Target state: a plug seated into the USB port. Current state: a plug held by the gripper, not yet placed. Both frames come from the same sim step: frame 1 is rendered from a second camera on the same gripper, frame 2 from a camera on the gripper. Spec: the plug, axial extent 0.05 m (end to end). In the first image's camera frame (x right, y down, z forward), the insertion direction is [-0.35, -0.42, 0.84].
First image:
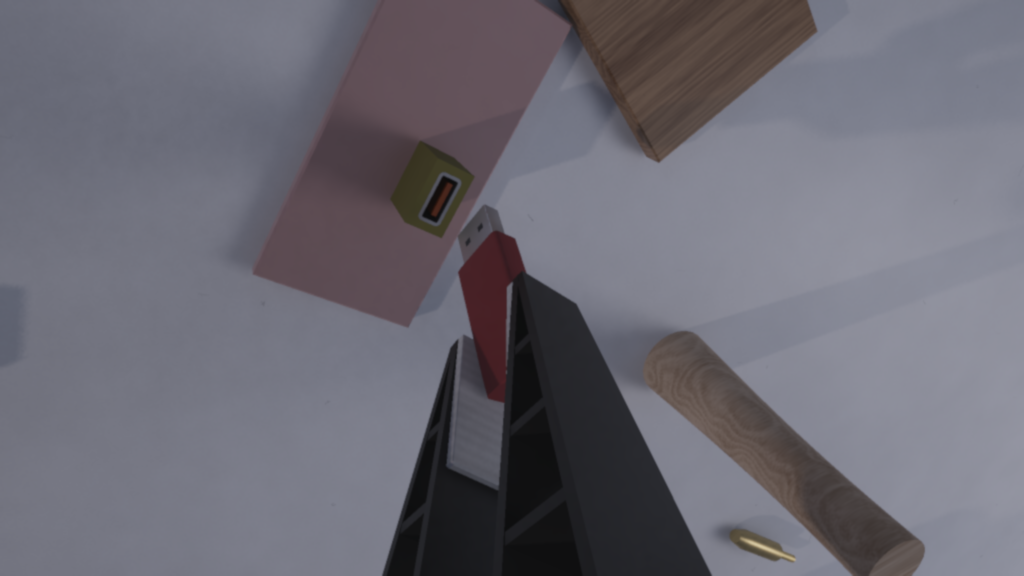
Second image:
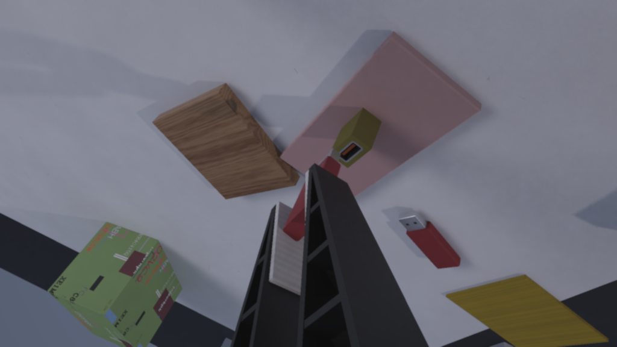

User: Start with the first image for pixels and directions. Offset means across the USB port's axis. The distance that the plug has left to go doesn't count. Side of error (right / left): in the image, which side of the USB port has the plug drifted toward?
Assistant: Right

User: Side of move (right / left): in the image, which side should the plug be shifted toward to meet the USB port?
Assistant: Left

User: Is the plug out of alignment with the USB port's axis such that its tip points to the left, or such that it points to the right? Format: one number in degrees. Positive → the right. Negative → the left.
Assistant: 6.6

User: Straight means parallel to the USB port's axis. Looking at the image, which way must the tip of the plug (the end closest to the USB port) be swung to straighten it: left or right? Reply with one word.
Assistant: left

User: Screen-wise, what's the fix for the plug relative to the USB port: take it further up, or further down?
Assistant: Take it further up on the screen.

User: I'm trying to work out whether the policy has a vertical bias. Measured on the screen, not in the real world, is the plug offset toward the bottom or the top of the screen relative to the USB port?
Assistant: Bottom

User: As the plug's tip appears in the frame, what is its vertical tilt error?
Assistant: Tip tilted up

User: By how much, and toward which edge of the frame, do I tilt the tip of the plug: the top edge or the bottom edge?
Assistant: 19.8° toward the bottom edge

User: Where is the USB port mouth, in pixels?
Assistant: (439, 199)

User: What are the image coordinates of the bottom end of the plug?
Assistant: (477, 223)

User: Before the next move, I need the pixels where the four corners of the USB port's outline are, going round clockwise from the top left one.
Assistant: (442, 174), (458, 182), (437, 223), (421, 216)

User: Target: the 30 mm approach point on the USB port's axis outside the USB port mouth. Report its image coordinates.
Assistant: (473, 240)

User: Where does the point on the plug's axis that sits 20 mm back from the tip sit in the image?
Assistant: (492, 278)

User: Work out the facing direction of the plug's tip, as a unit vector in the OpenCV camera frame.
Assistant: [-0.21, -0.71, 0.67]

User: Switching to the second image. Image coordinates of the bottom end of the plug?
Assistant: (328, 159)

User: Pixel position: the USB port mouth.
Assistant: (349, 152)

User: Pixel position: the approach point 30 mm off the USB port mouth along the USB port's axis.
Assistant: (329, 200)

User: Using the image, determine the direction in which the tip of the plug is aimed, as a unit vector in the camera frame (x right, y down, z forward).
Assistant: [0.21, -0.46, 0.86]

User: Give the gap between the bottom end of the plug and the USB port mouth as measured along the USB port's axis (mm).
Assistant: 11.3

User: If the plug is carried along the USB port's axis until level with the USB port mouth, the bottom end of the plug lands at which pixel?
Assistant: (336, 143)

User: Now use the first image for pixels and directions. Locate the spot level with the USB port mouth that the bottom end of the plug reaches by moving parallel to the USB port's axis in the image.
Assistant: (464, 208)

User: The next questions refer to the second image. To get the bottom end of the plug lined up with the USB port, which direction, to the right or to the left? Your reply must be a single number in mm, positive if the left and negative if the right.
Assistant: -7.2

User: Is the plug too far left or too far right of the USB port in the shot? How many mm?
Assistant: Left, 7.2 mm

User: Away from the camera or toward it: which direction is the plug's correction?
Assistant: Away from the camera.
